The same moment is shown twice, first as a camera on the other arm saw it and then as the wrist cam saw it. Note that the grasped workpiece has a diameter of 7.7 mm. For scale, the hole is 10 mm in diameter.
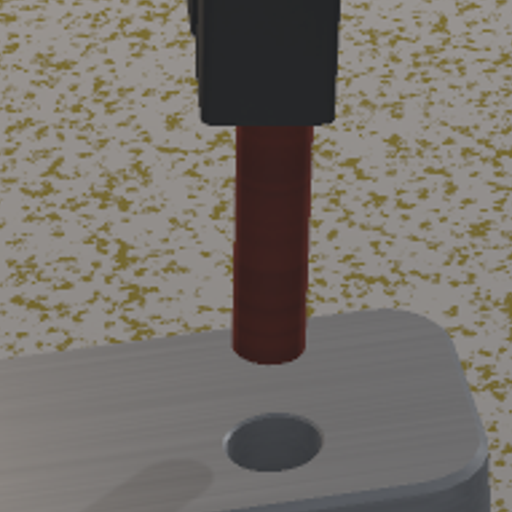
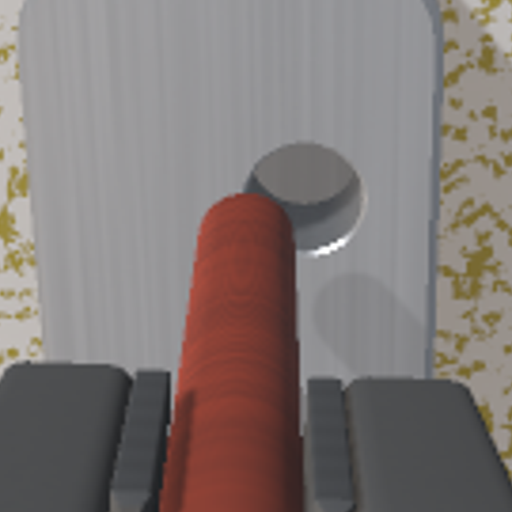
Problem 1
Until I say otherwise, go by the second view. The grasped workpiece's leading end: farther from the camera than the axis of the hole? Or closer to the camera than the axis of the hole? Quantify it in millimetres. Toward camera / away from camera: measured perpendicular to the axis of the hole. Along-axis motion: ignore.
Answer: Closer, 0.6 mm
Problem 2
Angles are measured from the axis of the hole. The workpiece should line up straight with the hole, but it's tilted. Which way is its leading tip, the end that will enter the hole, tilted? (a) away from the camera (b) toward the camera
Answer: a
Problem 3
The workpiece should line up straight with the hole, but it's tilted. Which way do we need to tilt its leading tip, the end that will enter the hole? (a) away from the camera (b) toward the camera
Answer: b
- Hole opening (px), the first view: [273, 442]
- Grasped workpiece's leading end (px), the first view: [268, 344]
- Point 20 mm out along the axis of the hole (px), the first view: [260, 281]
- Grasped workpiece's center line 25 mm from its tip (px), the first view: [274, 136]
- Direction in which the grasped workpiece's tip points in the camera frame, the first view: [-0.07, 0.83, 0.55]
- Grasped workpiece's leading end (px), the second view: [246, 238]
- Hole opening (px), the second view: [304, 200]
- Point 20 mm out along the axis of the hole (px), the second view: [306, 311]
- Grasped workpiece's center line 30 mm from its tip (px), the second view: [237, 412]
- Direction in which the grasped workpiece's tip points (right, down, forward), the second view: [-0.03, -0.30, 0.95]
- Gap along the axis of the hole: 9.1 mm
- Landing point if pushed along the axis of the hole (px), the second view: [249, 192]
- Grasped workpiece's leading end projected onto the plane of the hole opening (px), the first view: [274, 416]
